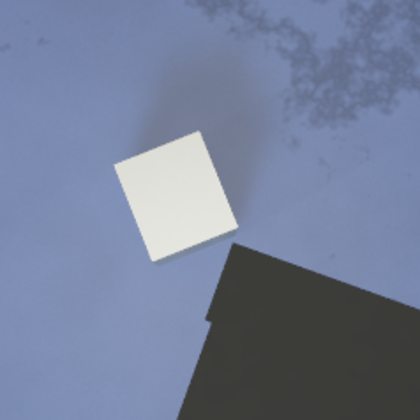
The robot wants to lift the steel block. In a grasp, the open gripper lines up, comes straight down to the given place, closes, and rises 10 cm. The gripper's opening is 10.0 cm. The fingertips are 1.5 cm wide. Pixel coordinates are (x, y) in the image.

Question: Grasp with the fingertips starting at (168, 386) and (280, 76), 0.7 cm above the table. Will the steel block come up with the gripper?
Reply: No
